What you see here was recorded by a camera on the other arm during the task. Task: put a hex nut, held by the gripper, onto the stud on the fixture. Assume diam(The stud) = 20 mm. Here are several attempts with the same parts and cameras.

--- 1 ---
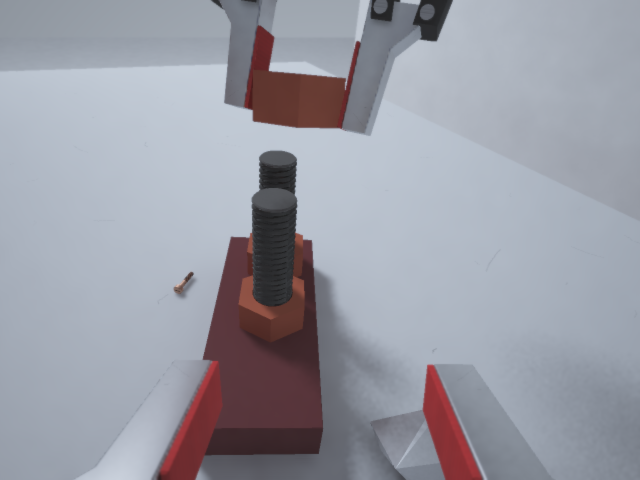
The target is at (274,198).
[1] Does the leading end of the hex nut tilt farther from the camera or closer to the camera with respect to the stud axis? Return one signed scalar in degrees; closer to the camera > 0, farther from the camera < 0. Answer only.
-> 13.4
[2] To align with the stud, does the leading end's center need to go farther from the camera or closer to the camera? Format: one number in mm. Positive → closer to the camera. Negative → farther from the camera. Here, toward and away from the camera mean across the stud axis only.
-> 3
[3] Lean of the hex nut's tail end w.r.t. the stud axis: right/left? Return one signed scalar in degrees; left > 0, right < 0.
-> -0.6
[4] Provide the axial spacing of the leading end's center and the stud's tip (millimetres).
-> 32 mm

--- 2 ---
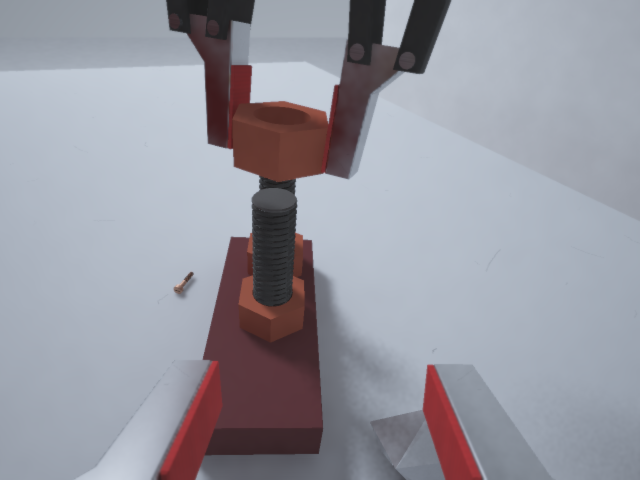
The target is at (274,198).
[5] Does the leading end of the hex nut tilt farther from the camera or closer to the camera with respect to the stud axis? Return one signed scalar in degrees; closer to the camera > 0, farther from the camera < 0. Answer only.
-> 1.5
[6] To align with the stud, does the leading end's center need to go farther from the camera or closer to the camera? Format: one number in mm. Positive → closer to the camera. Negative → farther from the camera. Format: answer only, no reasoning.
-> -7
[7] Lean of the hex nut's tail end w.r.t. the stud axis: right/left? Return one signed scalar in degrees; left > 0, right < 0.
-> -0.9
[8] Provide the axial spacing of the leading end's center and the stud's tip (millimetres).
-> 21 mm

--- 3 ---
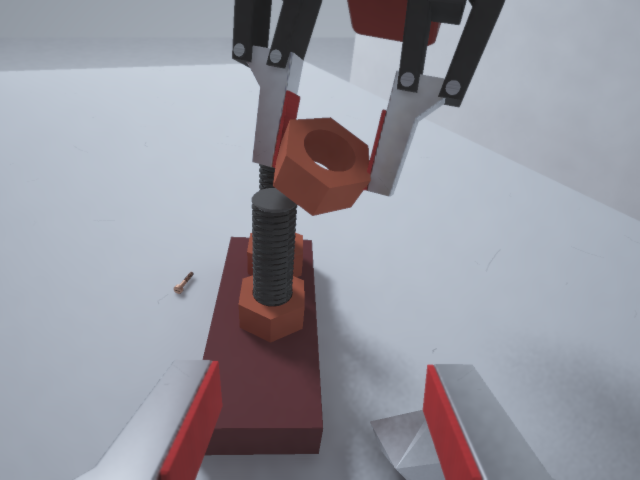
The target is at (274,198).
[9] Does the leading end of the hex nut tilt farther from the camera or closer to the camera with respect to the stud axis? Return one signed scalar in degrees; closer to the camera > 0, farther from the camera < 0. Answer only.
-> -20.1
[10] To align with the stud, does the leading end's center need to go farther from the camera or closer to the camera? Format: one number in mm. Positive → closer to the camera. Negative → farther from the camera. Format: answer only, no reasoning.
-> -5
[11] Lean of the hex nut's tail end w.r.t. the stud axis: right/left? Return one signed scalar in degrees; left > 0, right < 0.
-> -15.8
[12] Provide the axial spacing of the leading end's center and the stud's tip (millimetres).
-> 12 mm

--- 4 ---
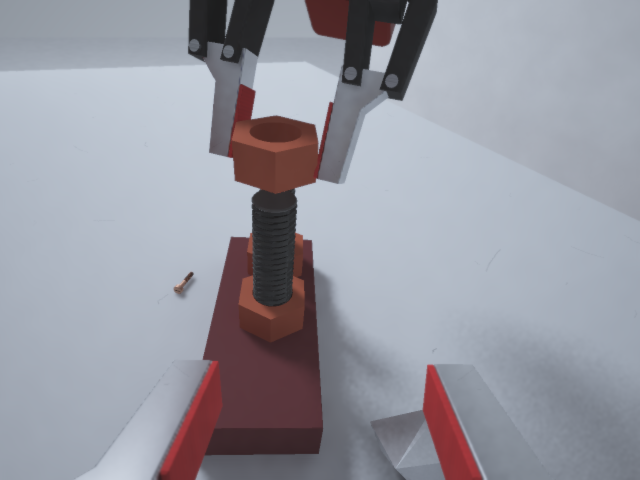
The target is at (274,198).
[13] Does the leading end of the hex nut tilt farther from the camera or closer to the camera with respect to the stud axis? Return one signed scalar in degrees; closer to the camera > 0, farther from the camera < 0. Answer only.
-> -1.2
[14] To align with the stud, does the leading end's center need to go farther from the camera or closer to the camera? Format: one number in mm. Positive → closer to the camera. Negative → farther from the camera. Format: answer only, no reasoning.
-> 4
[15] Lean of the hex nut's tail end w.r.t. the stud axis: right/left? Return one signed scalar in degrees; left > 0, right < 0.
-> 1.3
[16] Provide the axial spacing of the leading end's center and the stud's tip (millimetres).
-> 11 mm

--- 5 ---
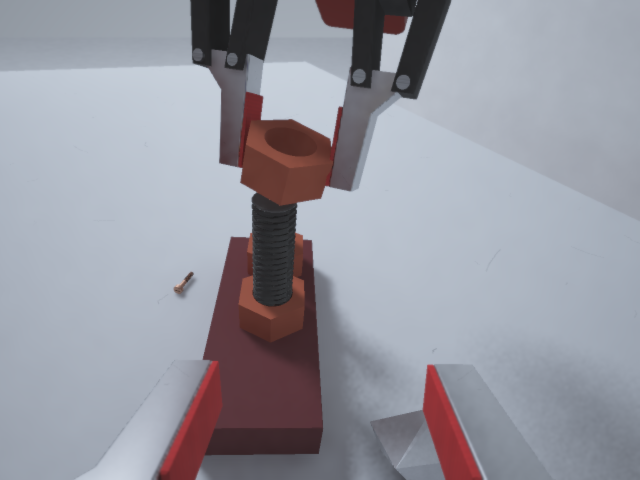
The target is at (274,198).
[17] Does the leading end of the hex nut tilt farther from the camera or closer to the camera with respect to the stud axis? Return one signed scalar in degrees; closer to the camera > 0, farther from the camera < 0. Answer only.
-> -7.2
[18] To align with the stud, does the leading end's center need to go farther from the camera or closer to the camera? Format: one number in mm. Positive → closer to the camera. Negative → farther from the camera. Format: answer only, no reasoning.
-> -1
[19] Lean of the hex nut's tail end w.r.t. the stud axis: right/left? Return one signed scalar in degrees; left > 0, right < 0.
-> -9.5
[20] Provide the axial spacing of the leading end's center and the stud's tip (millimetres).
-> 10 mm

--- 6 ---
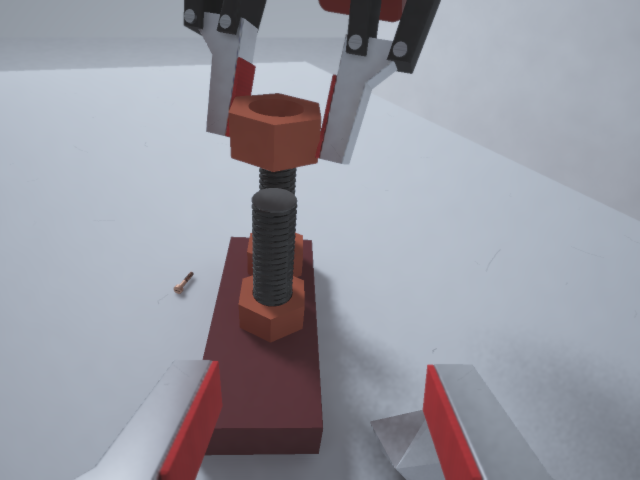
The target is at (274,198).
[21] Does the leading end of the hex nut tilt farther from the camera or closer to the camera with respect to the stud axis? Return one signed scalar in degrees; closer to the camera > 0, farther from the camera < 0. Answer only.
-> 0.0
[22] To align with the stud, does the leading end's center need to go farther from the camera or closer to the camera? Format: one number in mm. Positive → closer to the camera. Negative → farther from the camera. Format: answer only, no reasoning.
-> 0
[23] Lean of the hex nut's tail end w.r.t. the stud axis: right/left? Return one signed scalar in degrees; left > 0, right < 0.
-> 0.0
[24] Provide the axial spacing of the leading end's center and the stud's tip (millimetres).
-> 21 mm

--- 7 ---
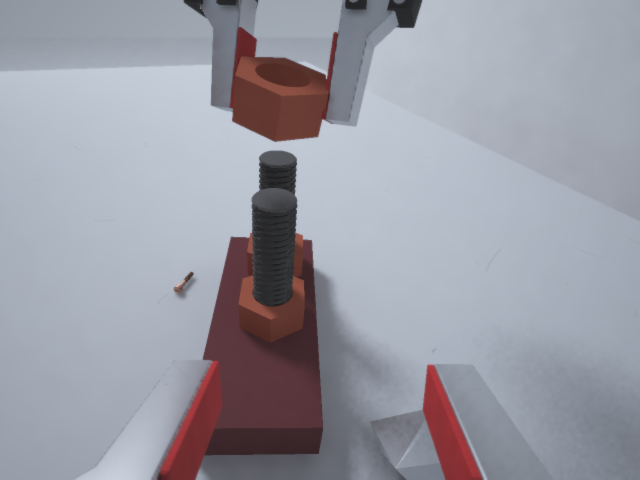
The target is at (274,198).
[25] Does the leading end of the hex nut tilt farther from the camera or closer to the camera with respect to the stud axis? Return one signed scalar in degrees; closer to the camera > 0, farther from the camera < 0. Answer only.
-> -7.0
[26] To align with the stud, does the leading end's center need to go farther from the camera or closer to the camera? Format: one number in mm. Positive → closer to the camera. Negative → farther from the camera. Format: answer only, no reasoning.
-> 6
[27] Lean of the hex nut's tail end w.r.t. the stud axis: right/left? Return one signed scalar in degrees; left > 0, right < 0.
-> -6.9
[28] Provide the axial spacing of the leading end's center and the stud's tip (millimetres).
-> 32 mm

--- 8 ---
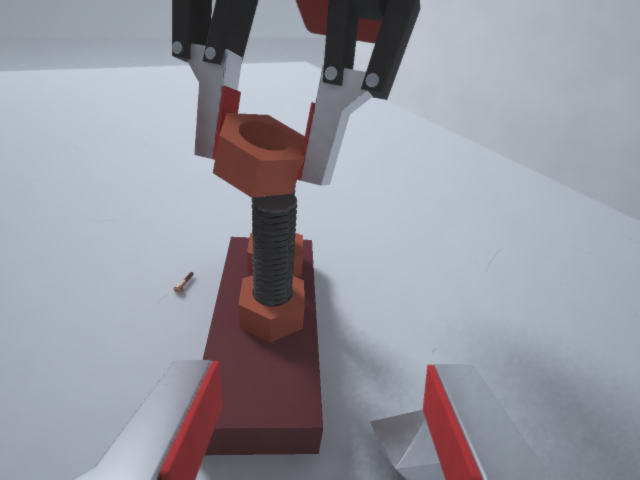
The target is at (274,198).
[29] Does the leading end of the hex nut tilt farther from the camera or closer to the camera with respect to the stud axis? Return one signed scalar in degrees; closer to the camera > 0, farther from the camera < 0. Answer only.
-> -7.3
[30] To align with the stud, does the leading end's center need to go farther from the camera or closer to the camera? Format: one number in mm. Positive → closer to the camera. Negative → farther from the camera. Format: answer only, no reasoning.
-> 4
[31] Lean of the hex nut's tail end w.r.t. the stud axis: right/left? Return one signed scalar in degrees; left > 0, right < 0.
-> -13.2
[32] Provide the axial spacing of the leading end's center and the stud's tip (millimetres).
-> 10 mm
